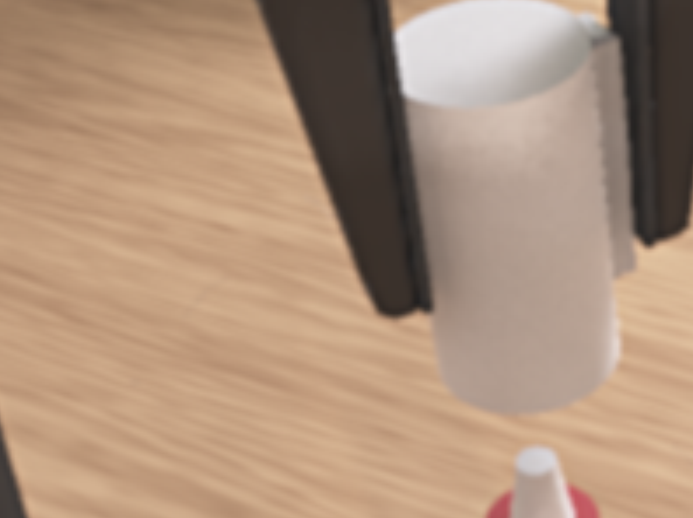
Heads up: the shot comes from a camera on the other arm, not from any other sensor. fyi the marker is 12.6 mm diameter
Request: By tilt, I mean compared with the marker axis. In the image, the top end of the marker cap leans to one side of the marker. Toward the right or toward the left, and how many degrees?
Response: Toward the left, 2°

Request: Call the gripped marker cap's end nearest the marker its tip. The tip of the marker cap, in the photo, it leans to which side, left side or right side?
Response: right

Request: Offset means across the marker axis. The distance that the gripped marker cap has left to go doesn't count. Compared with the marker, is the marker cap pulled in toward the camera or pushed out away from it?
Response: Pushed out

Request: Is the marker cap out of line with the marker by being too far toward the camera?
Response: No
